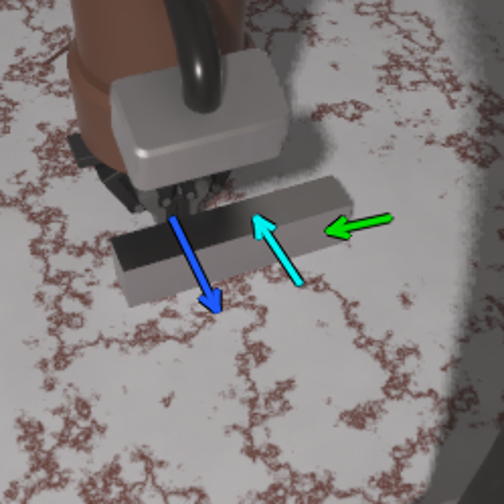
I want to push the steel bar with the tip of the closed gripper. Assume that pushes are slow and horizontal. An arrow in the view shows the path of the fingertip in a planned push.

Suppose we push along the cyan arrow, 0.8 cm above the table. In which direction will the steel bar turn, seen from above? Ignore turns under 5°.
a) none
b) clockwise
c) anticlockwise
c

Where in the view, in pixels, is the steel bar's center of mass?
[231, 240]

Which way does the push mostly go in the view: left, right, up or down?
up
